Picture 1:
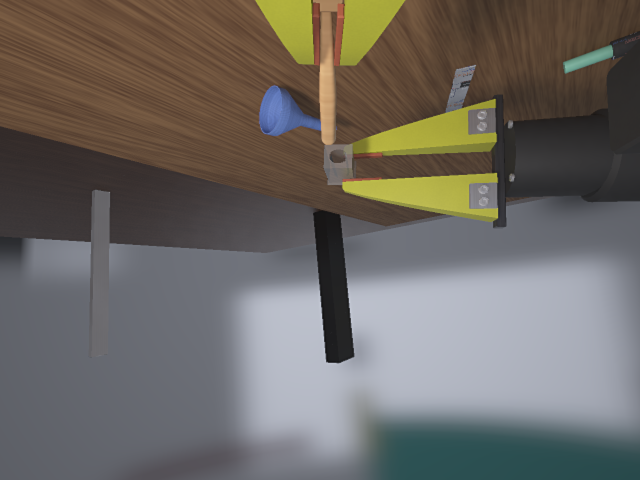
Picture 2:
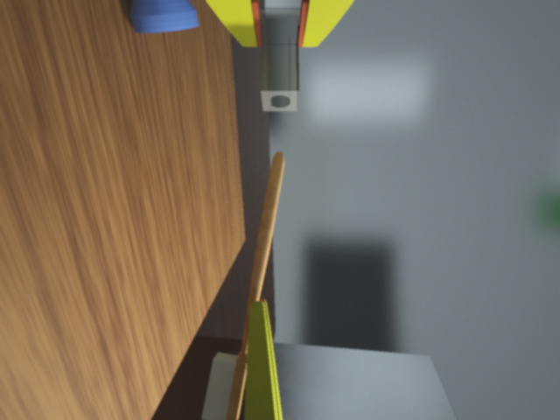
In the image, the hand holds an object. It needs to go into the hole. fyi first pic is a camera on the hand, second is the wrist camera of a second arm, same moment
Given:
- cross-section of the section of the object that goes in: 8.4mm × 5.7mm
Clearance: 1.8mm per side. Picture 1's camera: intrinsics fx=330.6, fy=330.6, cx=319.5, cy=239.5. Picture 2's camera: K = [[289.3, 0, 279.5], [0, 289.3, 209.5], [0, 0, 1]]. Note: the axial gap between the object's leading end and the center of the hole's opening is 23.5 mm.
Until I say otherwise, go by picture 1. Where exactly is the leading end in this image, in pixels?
x=328, y=142
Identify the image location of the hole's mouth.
x=338, y=156
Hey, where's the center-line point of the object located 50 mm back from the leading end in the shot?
x=327, y=83
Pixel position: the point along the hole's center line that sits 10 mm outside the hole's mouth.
x=336, y=150
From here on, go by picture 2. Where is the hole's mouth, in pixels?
x=280, y=101
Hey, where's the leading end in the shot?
x=279, y=153
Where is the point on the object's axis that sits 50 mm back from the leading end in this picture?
x=260, y=261
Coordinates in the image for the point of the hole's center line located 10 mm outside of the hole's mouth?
x=280, y=122
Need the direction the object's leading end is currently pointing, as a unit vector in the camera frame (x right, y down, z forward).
[0.17, -0.96, 0.21]
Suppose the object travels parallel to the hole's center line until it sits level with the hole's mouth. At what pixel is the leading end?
x=279, y=105
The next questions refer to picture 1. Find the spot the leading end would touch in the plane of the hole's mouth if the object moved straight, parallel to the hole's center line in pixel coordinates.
x=332, y=156
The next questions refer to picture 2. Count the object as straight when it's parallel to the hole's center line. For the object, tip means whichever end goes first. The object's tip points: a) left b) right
b
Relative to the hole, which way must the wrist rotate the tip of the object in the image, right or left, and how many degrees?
Left, 10 degrees
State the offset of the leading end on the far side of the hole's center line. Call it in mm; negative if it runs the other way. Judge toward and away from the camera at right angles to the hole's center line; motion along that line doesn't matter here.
4
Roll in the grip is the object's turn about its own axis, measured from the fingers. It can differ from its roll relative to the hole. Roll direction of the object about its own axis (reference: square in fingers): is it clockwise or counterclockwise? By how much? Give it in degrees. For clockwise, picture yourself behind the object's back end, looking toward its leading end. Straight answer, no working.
0°
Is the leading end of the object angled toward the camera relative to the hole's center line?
no
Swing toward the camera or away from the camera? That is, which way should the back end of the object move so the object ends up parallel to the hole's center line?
away
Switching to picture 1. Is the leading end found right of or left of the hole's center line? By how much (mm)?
left, 4 mm
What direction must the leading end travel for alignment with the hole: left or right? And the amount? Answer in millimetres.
right, 4 mm
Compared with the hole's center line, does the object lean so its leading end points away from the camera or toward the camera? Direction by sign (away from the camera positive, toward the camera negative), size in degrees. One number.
-8
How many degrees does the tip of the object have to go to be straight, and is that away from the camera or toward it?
8°, away from the camera
